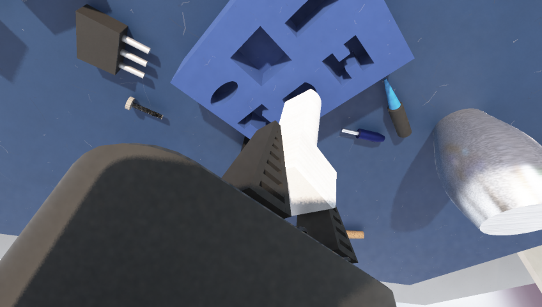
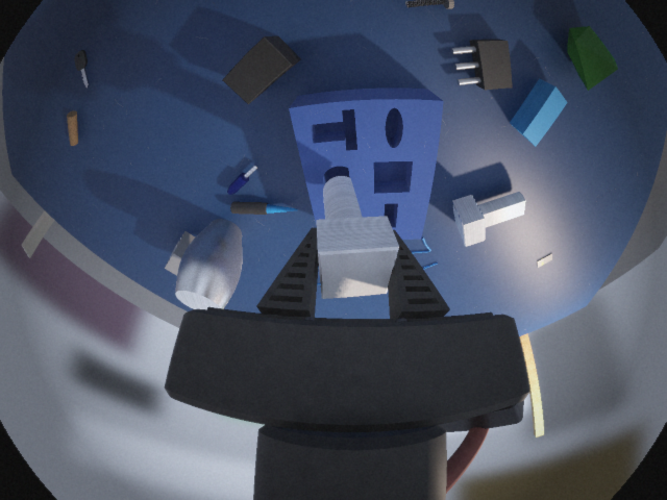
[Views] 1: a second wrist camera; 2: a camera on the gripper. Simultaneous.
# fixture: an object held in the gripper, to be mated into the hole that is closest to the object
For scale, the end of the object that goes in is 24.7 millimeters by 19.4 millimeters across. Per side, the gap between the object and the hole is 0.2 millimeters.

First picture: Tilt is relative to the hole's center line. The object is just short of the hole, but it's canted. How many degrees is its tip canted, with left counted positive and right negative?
-9°
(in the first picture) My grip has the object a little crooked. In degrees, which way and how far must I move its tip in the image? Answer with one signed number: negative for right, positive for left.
9°
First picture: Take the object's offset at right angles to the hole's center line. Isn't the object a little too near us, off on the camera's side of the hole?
Yes
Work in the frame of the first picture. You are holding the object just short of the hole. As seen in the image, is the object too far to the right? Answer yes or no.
Yes
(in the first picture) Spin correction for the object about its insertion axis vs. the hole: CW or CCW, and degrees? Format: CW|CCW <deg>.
CCW 6
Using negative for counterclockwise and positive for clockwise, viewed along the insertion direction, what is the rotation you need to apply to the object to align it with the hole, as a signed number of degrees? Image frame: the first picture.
-6°
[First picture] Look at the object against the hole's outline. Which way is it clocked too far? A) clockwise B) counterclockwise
A
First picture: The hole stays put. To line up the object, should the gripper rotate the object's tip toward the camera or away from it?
Rotate the tip 3° toward the camera.
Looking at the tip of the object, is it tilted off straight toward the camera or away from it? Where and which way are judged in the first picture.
Away
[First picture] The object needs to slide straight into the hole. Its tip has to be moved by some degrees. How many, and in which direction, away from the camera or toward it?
3 degrees, toward the camera.
